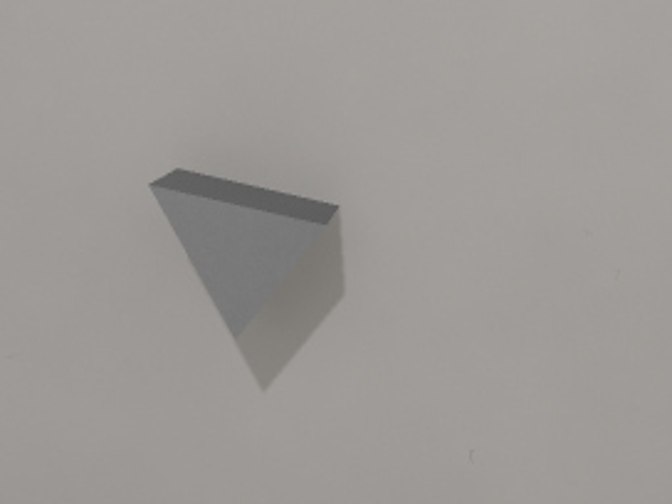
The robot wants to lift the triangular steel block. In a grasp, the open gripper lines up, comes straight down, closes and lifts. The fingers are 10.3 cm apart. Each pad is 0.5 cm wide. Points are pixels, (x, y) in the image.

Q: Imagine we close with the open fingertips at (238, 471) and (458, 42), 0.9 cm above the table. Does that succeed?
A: No
